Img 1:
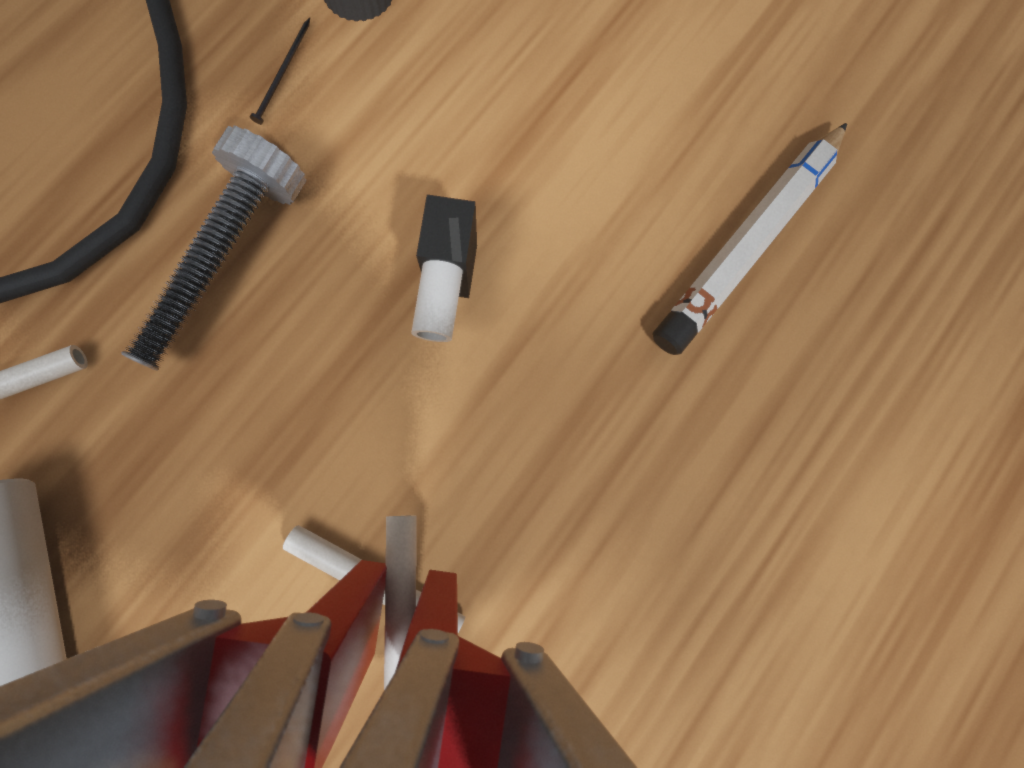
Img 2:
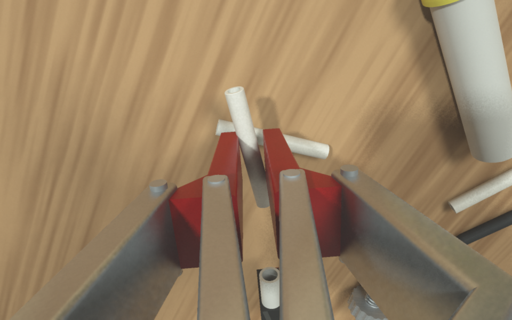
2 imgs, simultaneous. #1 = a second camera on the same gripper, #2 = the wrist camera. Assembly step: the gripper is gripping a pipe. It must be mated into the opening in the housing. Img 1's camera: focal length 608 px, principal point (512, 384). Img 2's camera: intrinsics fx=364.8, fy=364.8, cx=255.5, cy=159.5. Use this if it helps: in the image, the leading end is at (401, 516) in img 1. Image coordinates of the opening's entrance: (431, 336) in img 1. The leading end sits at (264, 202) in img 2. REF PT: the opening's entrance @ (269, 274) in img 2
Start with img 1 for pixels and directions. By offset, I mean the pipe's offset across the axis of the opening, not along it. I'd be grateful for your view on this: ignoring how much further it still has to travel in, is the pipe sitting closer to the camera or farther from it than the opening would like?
closer
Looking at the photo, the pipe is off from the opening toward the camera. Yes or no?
Yes
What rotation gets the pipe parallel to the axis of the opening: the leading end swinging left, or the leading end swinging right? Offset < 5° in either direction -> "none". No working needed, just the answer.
Right
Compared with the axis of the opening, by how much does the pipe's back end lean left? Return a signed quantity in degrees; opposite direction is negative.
-9
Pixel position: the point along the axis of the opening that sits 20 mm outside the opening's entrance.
(419, 413)
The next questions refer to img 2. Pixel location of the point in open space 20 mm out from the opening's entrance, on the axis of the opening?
(267, 244)
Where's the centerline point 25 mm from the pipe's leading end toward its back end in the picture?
(251, 152)
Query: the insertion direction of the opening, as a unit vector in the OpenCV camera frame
[0.07, 0.87, 0.49]
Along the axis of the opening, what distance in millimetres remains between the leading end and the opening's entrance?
45.3 mm
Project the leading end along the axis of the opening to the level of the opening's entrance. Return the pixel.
(270, 277)
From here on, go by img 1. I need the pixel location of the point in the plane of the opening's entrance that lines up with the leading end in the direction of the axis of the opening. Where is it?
(431, 334)
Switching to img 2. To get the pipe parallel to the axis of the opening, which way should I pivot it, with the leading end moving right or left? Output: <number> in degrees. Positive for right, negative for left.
-9
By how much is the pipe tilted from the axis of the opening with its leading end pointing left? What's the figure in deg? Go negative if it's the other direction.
-9
